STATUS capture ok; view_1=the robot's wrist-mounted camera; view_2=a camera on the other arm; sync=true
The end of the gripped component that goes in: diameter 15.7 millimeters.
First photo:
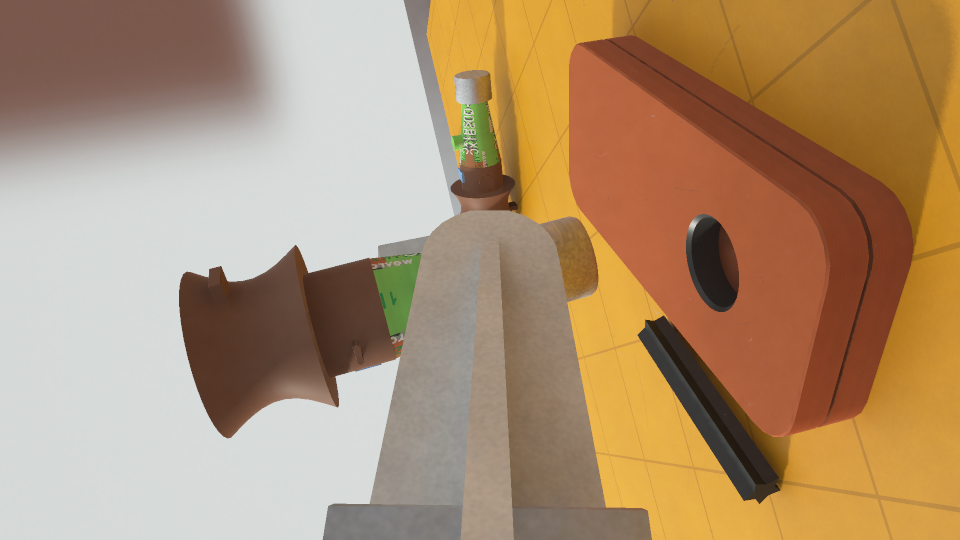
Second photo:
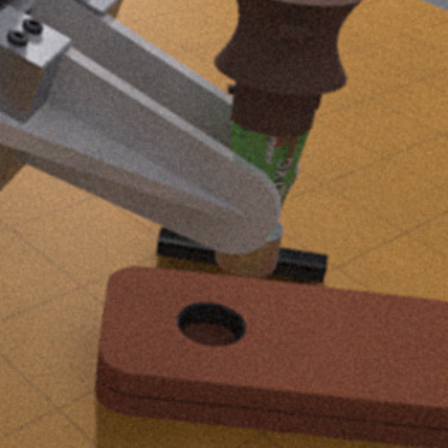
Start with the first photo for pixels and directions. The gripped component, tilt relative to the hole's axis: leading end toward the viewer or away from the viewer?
toward
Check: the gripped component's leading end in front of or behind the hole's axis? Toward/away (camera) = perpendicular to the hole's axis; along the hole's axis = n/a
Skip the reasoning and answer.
behind
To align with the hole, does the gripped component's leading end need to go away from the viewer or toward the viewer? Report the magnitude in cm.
0.15 cm toward
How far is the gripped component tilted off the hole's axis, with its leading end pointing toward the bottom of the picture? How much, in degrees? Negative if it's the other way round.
-3
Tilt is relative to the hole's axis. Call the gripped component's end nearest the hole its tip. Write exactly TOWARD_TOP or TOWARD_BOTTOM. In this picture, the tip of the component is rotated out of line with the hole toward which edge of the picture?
TOWARD_TOP
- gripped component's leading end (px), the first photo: [582, 255]
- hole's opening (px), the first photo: [710, 263]
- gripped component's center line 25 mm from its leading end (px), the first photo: [457, 288]
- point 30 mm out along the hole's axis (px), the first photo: [565, 294]
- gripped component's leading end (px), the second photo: [245, 262]
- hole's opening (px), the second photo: [211, 323]
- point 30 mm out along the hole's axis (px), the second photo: [228, 232]
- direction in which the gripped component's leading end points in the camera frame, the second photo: [-0.10, 0.81, 0.58]
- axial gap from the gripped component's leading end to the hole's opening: 2.46 cm
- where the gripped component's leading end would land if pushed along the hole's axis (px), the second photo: [230, 336]
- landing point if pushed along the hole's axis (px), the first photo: [699, 230]
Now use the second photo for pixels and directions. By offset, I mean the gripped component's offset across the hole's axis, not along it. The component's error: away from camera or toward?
Toward the camera.
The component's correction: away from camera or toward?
Away from the camera.
